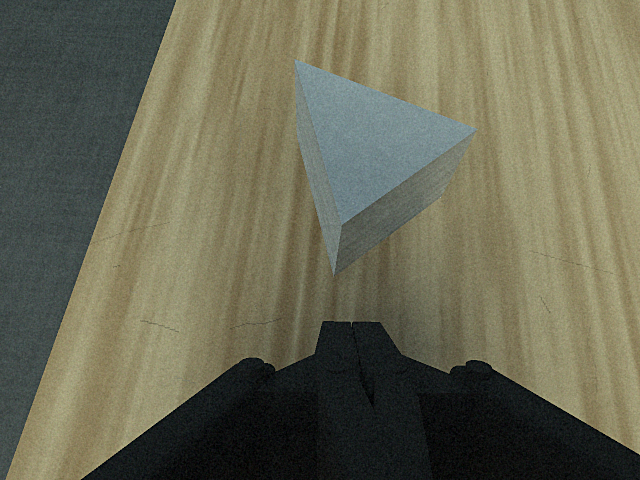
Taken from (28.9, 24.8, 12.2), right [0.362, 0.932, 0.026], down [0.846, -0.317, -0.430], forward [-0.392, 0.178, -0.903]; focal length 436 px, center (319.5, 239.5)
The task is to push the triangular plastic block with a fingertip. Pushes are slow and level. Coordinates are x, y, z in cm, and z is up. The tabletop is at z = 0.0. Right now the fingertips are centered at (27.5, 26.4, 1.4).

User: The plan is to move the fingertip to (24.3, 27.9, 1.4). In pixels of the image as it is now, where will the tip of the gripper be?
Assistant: (353, 232)

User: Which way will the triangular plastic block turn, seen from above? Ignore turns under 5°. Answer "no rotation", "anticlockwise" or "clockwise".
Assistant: clockwise
